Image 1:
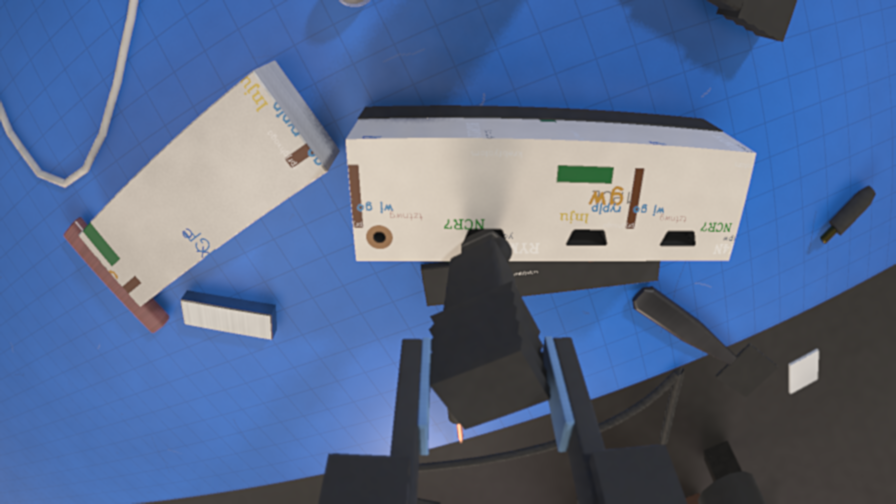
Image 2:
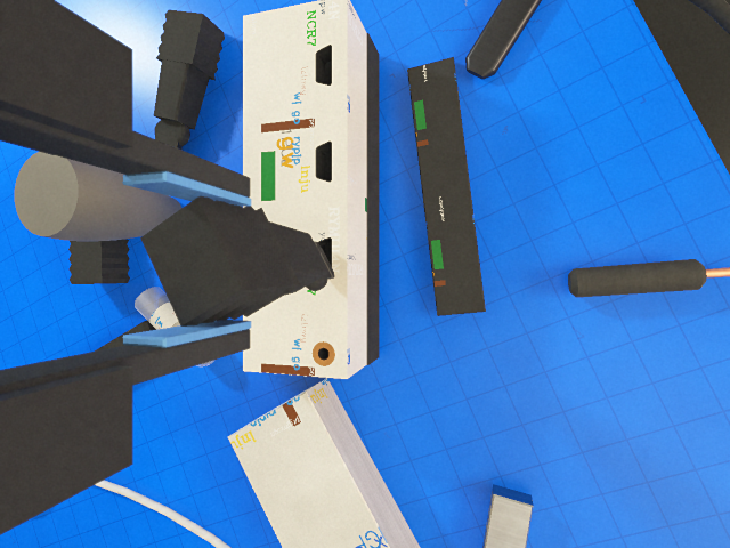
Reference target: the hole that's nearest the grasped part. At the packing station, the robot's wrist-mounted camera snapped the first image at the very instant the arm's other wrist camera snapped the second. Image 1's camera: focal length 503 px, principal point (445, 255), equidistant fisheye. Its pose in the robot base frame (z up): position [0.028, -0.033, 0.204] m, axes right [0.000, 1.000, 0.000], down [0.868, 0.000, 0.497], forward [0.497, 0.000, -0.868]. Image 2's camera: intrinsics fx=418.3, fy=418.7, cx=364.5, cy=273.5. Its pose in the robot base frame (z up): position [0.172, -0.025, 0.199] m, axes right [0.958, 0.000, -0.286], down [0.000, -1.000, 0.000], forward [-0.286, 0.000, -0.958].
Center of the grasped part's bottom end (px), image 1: (479, 237)
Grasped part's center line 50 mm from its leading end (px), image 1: (486, 324)
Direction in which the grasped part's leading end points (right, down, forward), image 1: [0.02, -0.50, 0.87]
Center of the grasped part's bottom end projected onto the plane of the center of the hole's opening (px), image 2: (323, 263)
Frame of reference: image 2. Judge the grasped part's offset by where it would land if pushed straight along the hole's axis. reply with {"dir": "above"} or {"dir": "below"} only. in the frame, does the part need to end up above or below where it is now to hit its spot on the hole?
{"dir": "above"}
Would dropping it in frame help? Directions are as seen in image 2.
No
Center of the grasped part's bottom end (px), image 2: (323, 263)
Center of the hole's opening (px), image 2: (323, 257)
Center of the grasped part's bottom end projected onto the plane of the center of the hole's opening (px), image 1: (479, 237)
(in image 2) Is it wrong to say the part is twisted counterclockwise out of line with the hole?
No
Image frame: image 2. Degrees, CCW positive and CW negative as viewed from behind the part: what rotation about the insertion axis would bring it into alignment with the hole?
-28°
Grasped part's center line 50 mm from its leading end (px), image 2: (254, 262)
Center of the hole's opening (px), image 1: (485, 237)
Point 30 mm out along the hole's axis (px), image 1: (492, 283)
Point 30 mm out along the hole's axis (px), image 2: (288, 254)
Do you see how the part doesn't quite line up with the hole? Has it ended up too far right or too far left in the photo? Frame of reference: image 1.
It's ended up too far left.
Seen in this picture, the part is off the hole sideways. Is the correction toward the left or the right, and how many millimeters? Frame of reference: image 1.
Toward the right, 2.0 mm
